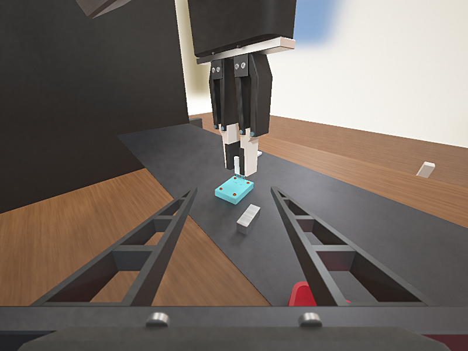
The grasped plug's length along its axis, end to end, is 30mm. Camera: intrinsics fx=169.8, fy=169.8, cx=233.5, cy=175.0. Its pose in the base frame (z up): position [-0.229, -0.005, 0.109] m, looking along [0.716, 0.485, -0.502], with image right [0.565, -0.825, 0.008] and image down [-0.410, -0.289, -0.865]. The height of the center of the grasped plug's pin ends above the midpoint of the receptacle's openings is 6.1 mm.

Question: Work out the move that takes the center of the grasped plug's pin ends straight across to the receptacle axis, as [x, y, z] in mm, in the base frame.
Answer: [-3.8, 2.0, 0.0]
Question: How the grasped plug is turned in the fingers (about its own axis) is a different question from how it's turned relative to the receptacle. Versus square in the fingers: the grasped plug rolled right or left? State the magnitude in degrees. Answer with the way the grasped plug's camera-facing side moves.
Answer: Unclear from this view: somewhere between 23° left and 19° right. A closer look or another angle would help.
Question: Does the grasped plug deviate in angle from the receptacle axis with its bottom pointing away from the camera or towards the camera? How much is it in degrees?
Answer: Can't tell exactly from this view: somewhere between 9° towards and 18° away. I'd look again from closer, or from another side.
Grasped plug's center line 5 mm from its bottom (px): [240, 175]
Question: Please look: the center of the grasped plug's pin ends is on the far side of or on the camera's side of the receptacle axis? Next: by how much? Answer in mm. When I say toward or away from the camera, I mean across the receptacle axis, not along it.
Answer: Hard to tell from this view: somewhere between 0.0 mm and 11.0 mm to the far side. A closer look or another angle would help.
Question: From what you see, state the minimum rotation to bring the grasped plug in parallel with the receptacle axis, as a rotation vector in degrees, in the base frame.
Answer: [4, 0, 0]
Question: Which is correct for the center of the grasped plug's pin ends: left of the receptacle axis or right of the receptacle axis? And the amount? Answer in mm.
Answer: Right, 3.7 mm
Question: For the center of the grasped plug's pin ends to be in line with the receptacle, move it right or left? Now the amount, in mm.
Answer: Left, 3.7 mm
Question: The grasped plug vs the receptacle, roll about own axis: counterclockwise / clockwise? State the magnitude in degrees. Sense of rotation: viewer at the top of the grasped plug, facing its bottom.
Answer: Hard to tell from this view: somewhere between 19° clockwise and 24° counterclockwise. I'd look again from closer, or from another side.
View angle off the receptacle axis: 57°
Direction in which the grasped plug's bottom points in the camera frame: [0.05, 0.88, 0.47]
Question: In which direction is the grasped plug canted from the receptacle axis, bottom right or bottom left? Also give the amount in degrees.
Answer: Can't tell exactly from this view: somewhere between 10° left and 18° right. A closer look or another angle would help.
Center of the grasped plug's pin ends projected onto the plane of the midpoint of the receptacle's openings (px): [240, 182]
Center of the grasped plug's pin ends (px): [240, 178]
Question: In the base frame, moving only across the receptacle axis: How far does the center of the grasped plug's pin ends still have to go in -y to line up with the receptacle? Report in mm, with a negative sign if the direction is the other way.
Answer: -2.0
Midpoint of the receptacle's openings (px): [237, 183]
